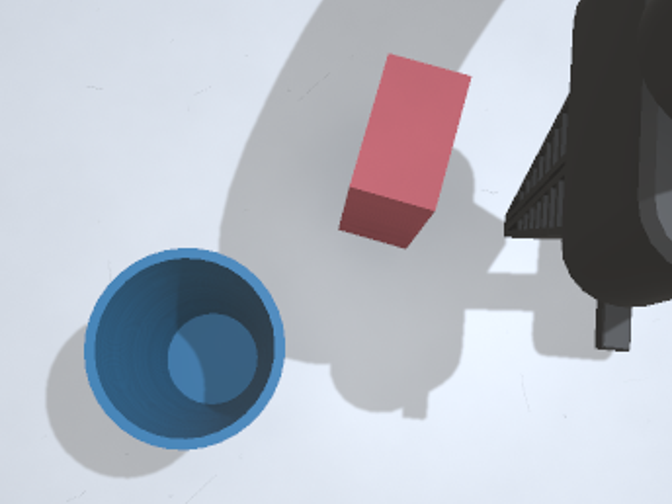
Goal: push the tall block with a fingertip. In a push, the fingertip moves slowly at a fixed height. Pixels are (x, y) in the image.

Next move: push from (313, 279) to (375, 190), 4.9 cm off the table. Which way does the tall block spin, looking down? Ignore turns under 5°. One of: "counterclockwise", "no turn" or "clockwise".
no turn
